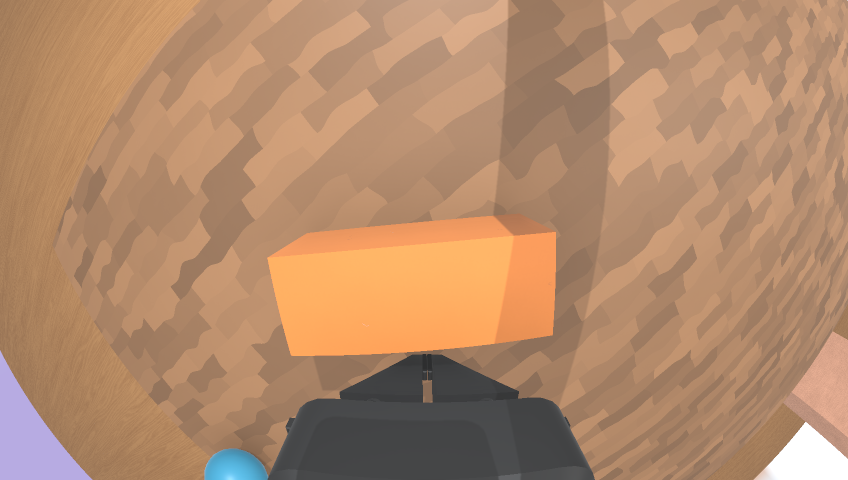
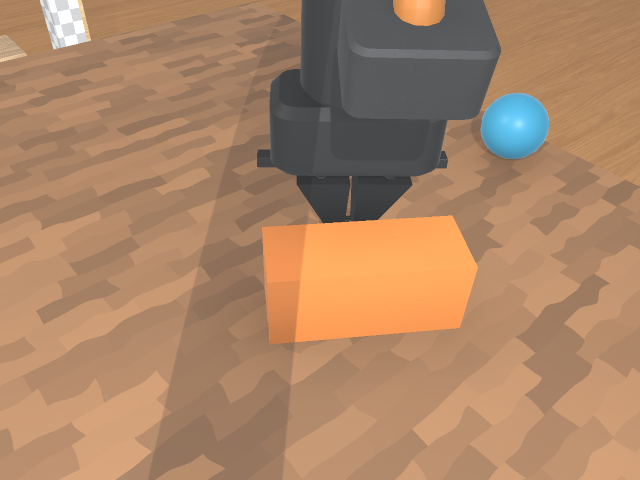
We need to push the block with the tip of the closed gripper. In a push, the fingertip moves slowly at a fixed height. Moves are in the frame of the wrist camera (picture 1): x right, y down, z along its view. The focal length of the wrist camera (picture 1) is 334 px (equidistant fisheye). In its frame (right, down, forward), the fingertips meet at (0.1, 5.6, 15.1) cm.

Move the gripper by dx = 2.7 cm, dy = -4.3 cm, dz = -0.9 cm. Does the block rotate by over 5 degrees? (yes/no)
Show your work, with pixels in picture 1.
The push goes from (426, 358) to (489, 269).
In picture 1, it goes mostly up.
The center of mass is at (415, 280). Projected to the push's height, it's at (415, 273).
The push's line passes right of the center of mass.
Pushing up, right of the center of mass, turns it counterclockwise.
Answer: yes

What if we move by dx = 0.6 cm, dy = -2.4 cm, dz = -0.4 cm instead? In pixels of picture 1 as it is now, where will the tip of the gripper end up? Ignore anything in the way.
(440, 310)

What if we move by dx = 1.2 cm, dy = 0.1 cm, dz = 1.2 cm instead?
(451, 351)
